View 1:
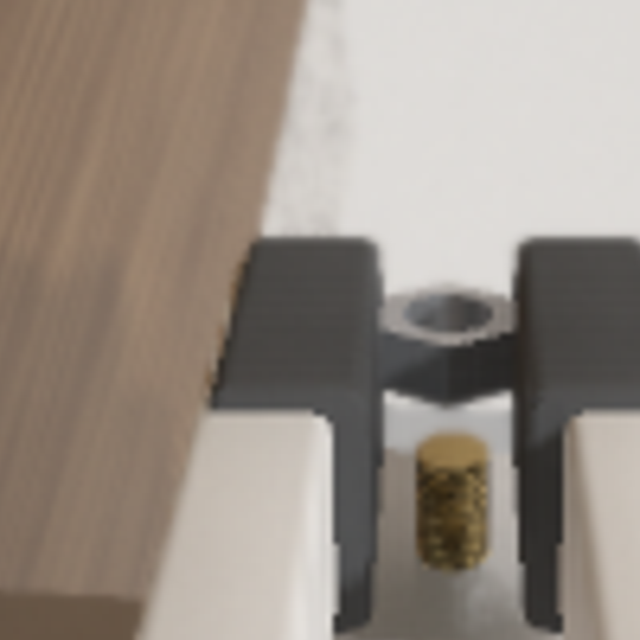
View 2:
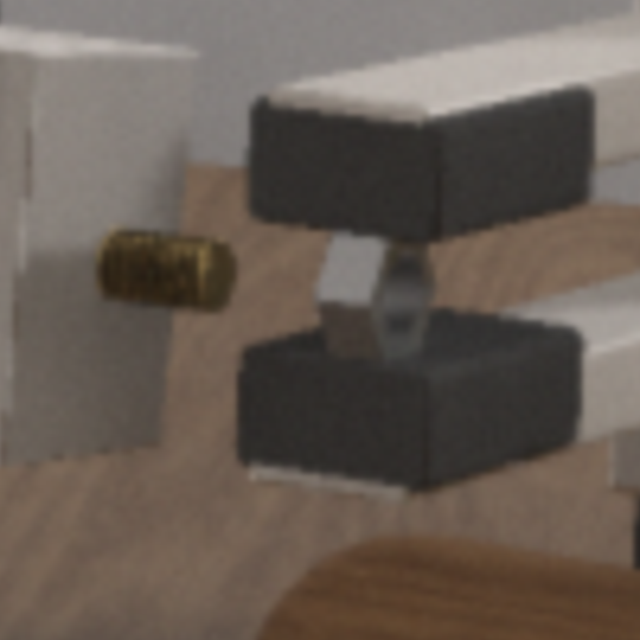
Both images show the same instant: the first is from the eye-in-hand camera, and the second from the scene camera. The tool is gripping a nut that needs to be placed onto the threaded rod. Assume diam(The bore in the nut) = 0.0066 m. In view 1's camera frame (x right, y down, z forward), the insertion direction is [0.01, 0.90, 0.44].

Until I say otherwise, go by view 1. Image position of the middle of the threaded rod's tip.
[452, 449]
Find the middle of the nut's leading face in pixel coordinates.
[447, 376]
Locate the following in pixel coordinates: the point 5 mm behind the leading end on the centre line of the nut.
[448, 314]
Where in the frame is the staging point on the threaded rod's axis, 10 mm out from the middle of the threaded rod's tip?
[451, 336]
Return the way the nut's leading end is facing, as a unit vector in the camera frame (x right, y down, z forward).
[-0.01, 0.92, 0.39]
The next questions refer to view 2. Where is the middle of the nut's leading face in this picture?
[346, 288]
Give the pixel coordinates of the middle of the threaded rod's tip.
[220, 277]
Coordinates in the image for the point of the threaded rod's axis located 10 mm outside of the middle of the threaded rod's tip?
[335, 293]
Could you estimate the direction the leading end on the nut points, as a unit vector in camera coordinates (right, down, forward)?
[-0.89, -0.10, 0.43]
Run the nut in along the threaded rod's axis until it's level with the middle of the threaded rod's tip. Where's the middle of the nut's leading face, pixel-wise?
[244, 274]
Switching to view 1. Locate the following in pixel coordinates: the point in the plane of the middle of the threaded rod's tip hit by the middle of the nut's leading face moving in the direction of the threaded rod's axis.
[448, 478]
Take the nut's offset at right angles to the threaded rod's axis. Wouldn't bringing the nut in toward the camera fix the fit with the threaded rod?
No
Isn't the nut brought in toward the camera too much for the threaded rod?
Yes
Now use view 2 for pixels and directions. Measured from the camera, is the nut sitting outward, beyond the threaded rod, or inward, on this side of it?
Outward
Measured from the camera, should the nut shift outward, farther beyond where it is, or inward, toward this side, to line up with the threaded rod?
Inward
